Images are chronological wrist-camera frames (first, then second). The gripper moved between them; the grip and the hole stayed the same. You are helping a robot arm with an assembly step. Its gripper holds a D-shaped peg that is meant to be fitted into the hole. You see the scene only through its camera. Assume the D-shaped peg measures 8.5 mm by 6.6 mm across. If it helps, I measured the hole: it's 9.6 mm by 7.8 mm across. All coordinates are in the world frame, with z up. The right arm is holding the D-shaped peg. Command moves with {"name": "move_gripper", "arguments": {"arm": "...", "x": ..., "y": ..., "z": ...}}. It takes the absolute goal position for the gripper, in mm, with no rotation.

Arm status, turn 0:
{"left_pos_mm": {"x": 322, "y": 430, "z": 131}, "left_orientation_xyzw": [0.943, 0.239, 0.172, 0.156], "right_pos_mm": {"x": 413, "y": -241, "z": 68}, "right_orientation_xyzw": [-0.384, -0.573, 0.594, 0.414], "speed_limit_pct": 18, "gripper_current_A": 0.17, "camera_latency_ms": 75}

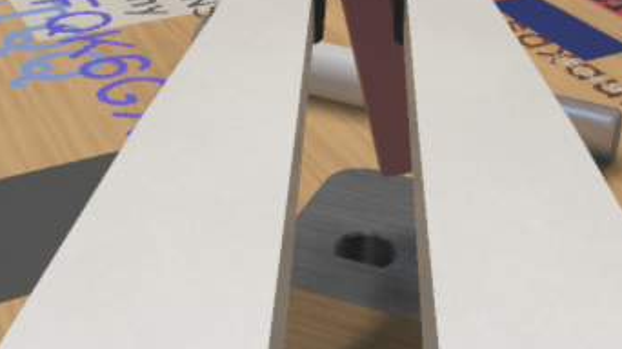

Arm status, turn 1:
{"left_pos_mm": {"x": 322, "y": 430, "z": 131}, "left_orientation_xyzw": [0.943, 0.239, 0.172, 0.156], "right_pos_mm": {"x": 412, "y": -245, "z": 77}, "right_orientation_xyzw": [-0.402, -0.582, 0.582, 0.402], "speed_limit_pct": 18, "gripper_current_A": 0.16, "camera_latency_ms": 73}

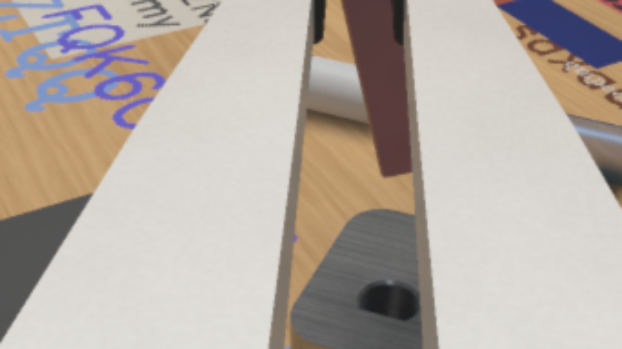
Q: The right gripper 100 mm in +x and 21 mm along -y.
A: {"name": "move_gripper", "arguments": {"arm": "right", "x": 512, "y": -266, "z": 77}}
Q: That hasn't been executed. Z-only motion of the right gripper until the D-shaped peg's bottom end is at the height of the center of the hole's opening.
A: {"name": "move_gripper", "arguments": {"arm": "right", "x": 412, "y": -245, "z": 55}}
